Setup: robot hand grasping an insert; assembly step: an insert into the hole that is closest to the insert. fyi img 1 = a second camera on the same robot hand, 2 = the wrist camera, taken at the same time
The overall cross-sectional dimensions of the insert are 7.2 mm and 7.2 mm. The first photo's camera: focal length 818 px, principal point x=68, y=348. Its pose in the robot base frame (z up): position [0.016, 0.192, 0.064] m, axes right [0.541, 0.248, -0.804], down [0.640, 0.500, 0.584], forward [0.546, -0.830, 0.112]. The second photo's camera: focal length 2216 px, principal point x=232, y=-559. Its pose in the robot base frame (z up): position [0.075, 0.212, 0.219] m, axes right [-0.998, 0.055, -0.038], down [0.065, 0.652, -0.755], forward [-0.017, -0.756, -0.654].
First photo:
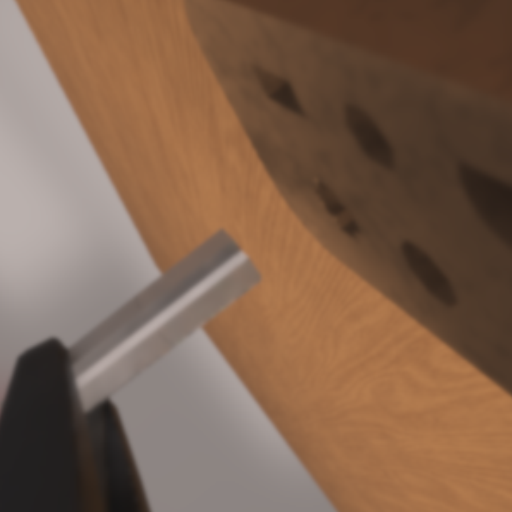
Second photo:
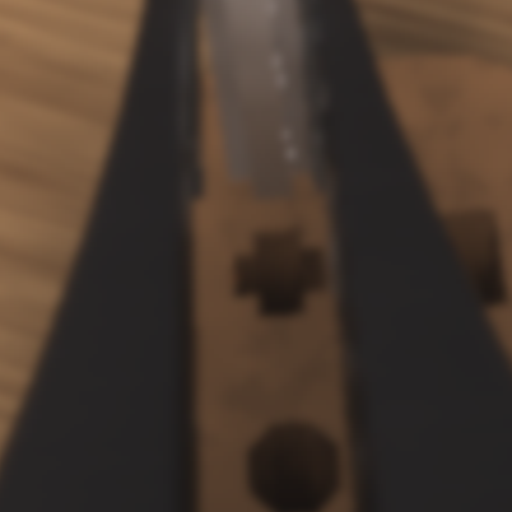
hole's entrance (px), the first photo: x=337, y=210
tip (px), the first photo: x=242, y=254
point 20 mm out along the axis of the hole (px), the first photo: x=191, y=315
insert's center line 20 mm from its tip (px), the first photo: x=109, y=356
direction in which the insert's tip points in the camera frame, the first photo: [0.78, -0.61, -0.14]
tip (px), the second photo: x=272, y=159
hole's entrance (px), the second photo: x=279, y=271
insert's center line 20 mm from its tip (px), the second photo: x=253, y=20
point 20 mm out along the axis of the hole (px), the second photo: x=273, y=143
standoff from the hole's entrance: 10.9 mm
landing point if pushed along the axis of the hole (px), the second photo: x=275, y=227
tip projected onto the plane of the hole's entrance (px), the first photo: x=319, y=198
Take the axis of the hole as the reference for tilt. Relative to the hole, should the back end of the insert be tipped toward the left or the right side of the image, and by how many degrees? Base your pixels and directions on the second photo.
Toward the right side, 3 degrees
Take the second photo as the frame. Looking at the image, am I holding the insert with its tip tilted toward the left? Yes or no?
No
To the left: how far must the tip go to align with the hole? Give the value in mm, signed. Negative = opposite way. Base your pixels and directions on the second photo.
-0.2
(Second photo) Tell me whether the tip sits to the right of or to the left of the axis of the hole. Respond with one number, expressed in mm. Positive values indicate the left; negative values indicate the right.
0.2
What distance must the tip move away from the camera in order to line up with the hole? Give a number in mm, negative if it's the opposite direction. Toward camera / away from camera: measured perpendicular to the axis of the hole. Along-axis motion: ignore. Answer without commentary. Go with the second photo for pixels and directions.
-4.1
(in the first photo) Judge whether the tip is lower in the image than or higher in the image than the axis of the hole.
higher
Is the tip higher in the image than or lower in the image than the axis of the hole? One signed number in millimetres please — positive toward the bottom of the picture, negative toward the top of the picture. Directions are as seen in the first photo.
-2.4
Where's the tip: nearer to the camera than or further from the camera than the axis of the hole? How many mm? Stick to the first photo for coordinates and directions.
further, 3.4 mm
